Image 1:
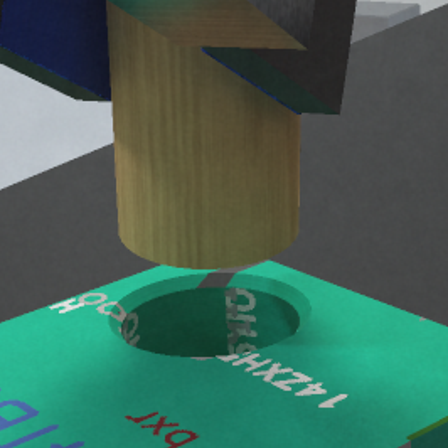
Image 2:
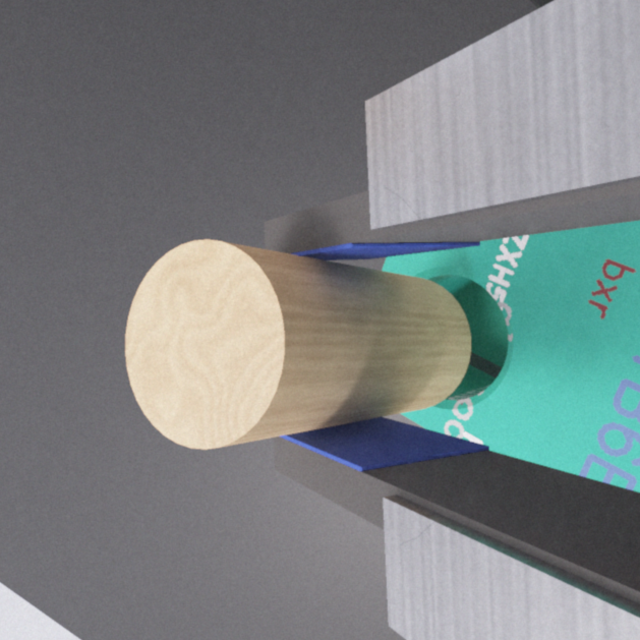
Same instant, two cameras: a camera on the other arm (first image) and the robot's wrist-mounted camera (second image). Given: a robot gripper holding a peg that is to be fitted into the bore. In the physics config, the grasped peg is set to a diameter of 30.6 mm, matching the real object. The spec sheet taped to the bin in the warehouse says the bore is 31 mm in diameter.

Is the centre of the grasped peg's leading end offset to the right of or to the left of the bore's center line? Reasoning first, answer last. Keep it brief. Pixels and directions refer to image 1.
Tip at (208, 226), bore at (208, 311)
Gap along the axis ≈ 15.0 mm
Pushed straight in, it lands at (213, 307)
Its miss has a component of 4.9 px right
Scale that way ≈ 5.78 px/mm
Offset = 4.9 / 5.78 = 0.8 mm
Final answer: right
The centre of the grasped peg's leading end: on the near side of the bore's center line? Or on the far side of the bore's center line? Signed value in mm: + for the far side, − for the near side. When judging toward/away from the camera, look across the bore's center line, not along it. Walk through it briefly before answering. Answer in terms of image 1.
Image 1: tip at (208, 226), bore at (208, 311)
Image 2: tip at (407, 343), bore at (444, 338)
Let g be the gap along the axis, d the offset away from image 1's camera, and s the offset to the right in image 1
s ≈ 0.8 mm
In image 1 it looks 14.4 mm out along the axis: 0.91 g + 0.41 d = 14.4
In image 2 it looks 8.5 mm out along the axis: 0.45 g + 0.85 d + 0.27 s = 8.5
Solving: g = 15.0 mm, d = 1.8 mm
Final answer: 1.8
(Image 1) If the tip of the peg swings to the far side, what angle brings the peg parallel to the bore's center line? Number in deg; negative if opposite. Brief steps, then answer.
If it were straight, the peg would be seen about 70° from end-on
It's seen about 64° from end-on
Its rear end leans 70 - 64 = 6° to the near side, so its tip points to the far side
Final answer: -6
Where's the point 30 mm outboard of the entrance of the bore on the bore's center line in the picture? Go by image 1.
(197, 145)
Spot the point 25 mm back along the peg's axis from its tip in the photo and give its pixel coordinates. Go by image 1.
(205, 88)
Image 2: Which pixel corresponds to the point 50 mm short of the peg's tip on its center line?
(282, 343)
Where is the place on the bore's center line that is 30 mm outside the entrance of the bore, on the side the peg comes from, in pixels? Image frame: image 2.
(380, 349)
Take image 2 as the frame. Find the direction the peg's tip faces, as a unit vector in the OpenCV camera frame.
[0.52, 0.06, 0.85]
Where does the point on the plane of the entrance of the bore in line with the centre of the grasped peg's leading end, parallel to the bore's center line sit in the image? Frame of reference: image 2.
(438, 338)
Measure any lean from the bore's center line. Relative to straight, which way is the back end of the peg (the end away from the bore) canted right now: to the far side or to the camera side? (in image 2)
Camera side
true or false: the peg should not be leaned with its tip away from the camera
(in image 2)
true
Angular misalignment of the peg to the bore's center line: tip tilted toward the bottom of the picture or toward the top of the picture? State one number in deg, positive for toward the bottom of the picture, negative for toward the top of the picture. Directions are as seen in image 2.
4
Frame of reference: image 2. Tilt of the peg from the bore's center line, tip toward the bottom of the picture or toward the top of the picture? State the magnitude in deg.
down, 4°
